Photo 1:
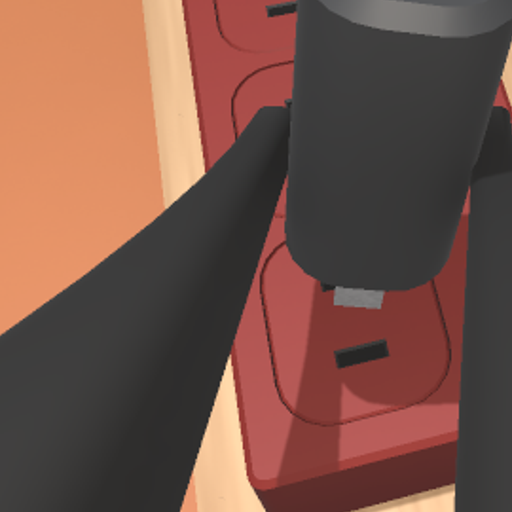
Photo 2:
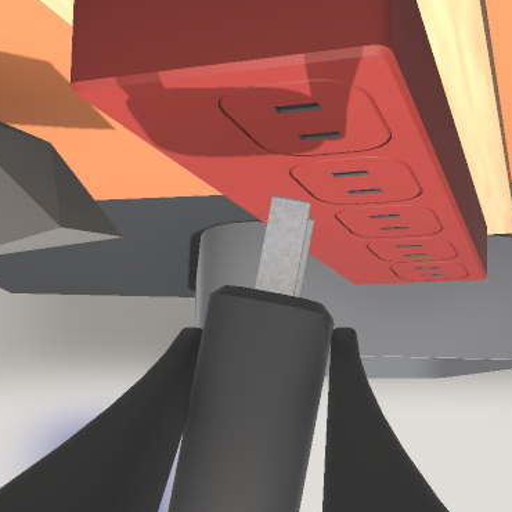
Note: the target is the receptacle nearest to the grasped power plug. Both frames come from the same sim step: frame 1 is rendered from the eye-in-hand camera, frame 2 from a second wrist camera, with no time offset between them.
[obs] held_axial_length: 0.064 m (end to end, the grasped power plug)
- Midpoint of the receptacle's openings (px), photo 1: (353, 315)
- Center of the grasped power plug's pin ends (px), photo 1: (360, 262)
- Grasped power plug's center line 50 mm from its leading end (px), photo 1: (402, 10)
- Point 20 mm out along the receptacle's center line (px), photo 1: (338, 249)
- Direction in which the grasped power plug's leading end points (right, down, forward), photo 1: [-0.18, 0.61, 0.77]
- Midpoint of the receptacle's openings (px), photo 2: (309, 122)
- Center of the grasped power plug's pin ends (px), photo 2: (294, 207)
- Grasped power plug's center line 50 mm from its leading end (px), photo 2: (240, 494)
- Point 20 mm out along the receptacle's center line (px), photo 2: (308, 236)
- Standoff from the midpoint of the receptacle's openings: 14.8 mm
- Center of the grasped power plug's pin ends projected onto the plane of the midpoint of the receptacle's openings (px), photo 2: (296, 124)
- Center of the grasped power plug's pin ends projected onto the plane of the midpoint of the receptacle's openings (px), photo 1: (369, 310)

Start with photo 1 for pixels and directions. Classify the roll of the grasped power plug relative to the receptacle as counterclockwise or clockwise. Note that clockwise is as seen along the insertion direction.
Clockwise

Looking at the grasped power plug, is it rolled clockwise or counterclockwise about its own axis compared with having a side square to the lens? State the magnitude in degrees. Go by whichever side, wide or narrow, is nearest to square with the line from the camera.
Counterclockwise, 4°

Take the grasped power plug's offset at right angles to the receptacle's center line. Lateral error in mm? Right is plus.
2.5 mm

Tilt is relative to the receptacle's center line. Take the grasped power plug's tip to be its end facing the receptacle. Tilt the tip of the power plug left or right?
Right

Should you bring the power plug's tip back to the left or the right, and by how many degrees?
The right, 10°
